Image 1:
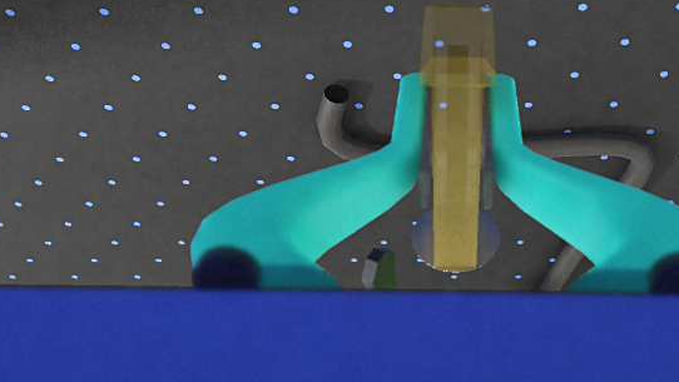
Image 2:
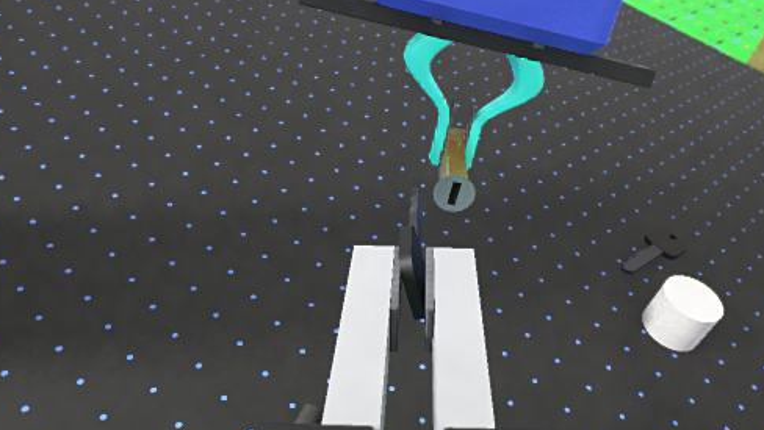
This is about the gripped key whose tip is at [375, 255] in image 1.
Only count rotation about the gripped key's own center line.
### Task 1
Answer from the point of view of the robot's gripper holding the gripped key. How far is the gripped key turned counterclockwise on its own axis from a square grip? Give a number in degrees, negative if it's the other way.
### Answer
14
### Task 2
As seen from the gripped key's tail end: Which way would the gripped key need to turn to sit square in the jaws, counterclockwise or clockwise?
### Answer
Clockwise
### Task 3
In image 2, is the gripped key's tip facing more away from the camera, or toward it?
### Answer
Away
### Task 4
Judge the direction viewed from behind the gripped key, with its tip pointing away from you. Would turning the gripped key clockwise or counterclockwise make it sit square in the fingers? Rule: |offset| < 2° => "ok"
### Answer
Clockwise
